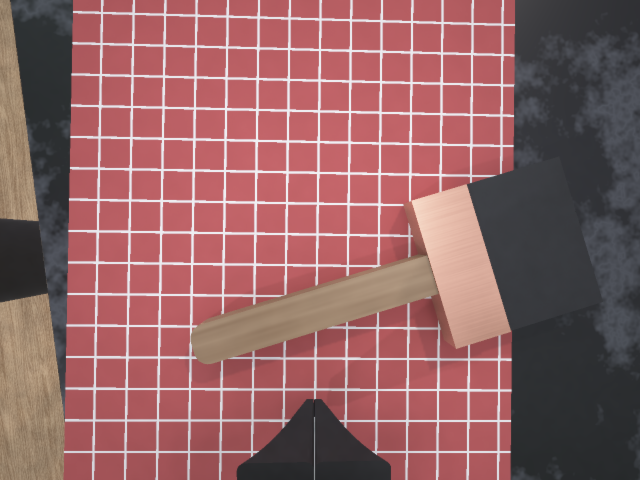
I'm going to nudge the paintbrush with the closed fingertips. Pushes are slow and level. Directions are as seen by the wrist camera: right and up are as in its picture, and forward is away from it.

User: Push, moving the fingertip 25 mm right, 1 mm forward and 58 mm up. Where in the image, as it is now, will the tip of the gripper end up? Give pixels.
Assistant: (368, 286)

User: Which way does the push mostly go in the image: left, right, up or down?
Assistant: up

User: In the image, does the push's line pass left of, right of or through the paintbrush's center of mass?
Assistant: Left of it

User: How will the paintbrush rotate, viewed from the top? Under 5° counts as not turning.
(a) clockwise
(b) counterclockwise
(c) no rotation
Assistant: a

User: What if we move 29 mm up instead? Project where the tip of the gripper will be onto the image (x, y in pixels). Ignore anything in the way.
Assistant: (314, 347)

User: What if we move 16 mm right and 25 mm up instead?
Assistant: (348, 356)

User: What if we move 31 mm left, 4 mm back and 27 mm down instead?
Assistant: (244, 475)
